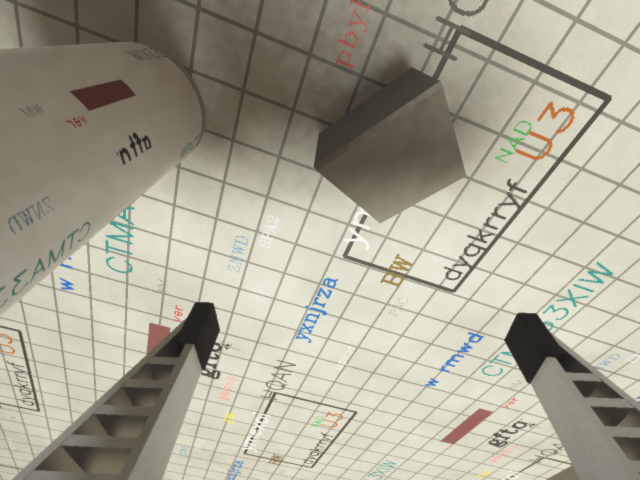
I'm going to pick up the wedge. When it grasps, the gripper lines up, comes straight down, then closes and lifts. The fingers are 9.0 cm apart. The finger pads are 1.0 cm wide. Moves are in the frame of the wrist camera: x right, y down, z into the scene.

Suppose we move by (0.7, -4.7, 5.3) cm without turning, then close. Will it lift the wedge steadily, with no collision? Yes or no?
No

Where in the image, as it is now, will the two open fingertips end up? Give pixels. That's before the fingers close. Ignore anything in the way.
(266, 191) and (456, 195)

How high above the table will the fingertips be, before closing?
1.8 cm
